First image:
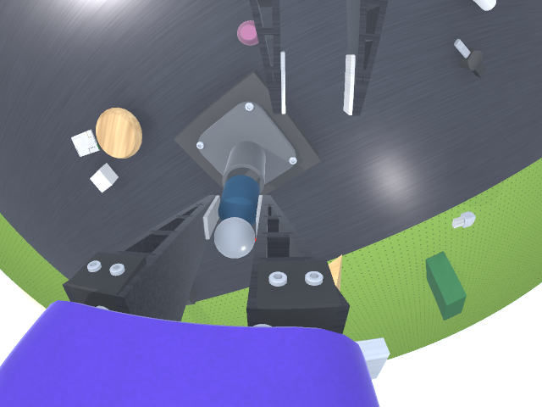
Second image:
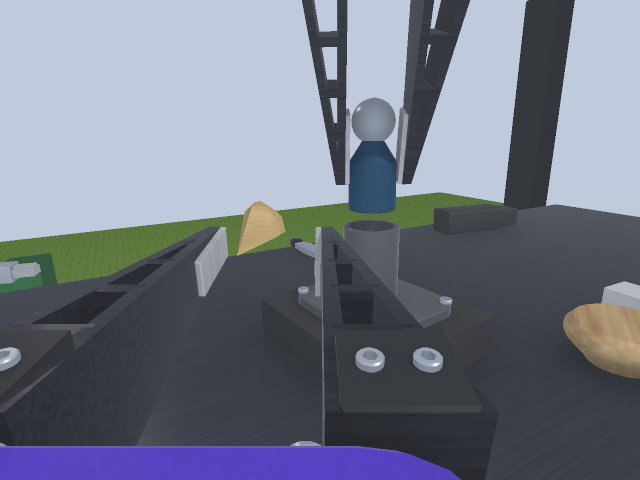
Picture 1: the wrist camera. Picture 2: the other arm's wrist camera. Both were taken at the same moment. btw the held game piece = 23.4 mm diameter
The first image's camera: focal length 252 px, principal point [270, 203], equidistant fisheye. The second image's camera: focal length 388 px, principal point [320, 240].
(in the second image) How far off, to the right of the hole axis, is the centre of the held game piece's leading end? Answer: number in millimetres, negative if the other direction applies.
0.0
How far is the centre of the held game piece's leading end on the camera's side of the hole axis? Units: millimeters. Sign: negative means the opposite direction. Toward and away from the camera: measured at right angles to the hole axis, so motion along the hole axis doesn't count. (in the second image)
0.0
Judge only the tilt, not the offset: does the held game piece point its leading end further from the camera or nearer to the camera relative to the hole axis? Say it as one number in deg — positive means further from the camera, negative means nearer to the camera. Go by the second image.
0
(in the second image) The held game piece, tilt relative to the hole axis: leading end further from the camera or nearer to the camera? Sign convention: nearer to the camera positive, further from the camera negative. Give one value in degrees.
0
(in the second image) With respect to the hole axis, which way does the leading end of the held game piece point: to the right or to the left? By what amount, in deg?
0 degrees
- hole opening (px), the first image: [243, 183]
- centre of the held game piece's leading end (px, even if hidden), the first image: [241, 190]
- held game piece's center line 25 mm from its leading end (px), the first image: [237, 215]
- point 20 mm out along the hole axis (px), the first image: [240, 201]
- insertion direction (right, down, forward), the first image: [0.00, -0.61, 0.79]
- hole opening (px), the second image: [371, 225]
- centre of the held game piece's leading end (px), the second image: [371, 209]
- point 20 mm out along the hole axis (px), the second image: [372, 186]
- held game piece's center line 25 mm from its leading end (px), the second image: [372, 158]
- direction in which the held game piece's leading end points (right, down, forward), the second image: [0.02, 0.96, 0.27]
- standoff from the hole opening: 8.5 mm
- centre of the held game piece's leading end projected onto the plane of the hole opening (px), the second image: [371, 225]
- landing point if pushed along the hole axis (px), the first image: [243, 183]
